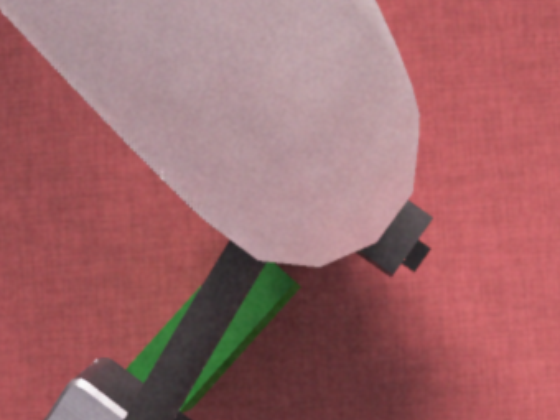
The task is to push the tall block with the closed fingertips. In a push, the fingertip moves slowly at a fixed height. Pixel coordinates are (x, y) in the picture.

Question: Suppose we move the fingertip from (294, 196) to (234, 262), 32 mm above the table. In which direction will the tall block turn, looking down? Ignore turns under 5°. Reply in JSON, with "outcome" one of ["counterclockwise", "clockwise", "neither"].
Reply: {"outcome": "counterclockwise"}
